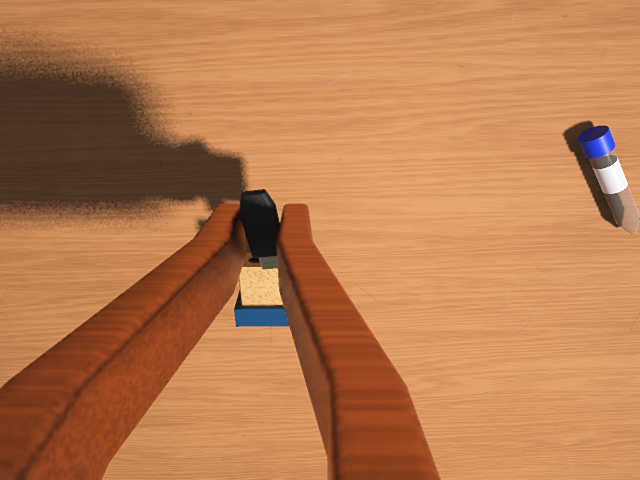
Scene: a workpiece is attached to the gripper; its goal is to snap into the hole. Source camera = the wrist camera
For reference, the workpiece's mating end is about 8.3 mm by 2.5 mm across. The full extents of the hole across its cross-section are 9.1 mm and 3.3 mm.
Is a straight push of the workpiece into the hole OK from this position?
Not yet. Tilt the workpiece's rear end 9° to the right and 9° further from the camera, pivoting on its tip. Shift the workpiece 4.2 mm to the left and 11.1 mm further from the camera. Then push it straight in.
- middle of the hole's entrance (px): x=261, y=259
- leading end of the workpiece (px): x=272, y=267
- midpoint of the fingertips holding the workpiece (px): x=264, y=231
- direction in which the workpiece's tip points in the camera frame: [0.12, 0.79, 0.60]
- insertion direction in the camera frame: [0.00, 0.89, 0.45]
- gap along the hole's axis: 2.7 mm
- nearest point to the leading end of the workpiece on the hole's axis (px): x=260, y=254
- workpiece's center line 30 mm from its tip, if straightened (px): x=267, y=191
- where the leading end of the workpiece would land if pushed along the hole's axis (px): x=272, y=273
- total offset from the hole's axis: 11.8 mm
